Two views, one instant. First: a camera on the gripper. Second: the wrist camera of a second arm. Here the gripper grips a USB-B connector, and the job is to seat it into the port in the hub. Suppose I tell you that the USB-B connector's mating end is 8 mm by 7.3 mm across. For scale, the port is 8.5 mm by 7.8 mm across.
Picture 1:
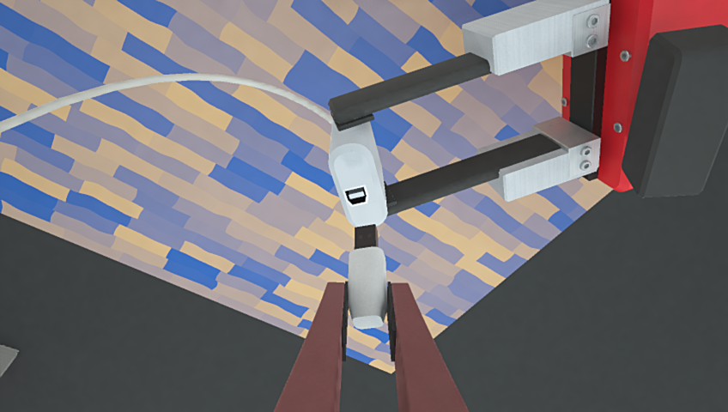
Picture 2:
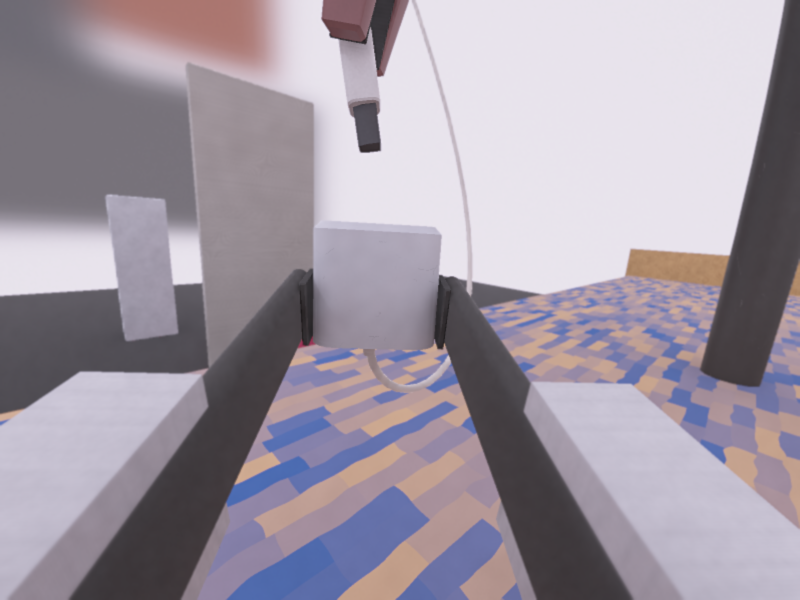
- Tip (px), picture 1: (367, 231)
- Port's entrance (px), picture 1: (356, 196)
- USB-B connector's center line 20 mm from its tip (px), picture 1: (367, 274)
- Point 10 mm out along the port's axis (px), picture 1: (356, 209)
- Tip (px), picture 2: (370, 148)
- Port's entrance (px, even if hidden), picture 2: (373, 224)
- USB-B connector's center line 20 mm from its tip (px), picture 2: (361, 82)
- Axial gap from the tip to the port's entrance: 23.5 mm
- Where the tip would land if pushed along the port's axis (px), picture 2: (367, 223)
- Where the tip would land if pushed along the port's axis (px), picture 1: (365, 198)
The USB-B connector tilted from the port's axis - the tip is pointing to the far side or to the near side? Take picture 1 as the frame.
Near side
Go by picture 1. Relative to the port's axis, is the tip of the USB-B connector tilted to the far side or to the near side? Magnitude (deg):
11° to the near side
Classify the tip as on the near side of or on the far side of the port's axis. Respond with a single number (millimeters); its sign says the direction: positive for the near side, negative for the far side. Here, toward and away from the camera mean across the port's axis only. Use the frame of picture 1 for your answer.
-1.1
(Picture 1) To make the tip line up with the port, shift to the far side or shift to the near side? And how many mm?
1.1 mm to the near side
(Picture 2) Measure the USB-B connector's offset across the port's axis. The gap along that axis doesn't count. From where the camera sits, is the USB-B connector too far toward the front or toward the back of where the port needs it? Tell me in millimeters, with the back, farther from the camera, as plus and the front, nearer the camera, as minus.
-3.5 mm
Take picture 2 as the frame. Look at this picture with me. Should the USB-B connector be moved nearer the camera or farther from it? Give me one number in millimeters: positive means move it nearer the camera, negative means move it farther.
-3.5 mm
